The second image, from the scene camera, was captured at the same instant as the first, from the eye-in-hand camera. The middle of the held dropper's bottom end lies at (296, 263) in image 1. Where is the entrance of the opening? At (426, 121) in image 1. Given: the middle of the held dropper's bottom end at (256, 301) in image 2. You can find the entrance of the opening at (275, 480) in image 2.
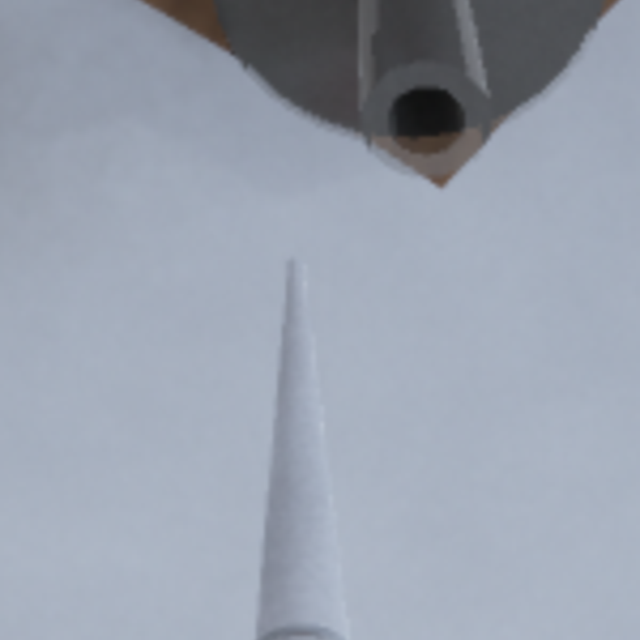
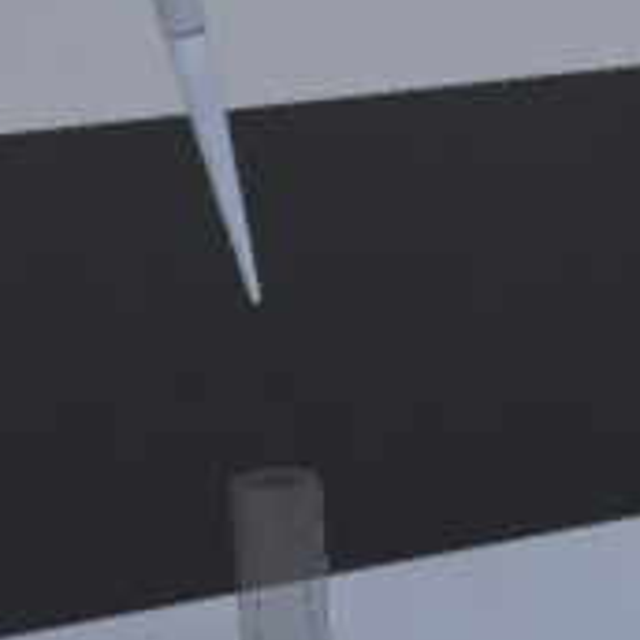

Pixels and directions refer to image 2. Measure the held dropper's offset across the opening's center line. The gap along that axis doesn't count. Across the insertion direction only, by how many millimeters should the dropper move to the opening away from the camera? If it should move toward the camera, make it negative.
-13 mm
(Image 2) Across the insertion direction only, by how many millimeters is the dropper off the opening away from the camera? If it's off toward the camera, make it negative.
+13 mm
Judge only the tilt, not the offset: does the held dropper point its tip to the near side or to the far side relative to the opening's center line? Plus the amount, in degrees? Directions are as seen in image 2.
far side, 1°
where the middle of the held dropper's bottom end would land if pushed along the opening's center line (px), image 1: (303, 143)
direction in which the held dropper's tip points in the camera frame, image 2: [0.19, 0.93, 0.32]
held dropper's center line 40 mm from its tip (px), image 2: (188, 44)
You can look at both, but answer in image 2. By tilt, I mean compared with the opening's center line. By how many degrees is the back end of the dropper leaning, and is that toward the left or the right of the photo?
11°, toward the left.
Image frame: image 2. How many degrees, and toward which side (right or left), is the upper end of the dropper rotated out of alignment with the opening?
11° to the left
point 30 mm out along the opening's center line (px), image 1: (441, 266)
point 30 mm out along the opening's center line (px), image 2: (263, 285)
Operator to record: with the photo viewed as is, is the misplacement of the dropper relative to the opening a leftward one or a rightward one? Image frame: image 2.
Leftward
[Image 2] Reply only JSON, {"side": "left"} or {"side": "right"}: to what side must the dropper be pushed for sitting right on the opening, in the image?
{"side": "right"}
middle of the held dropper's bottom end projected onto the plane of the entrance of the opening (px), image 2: (266, 459)
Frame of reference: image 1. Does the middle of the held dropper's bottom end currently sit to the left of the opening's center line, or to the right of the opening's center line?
left
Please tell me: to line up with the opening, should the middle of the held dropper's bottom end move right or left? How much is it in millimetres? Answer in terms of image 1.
right, 12 mm
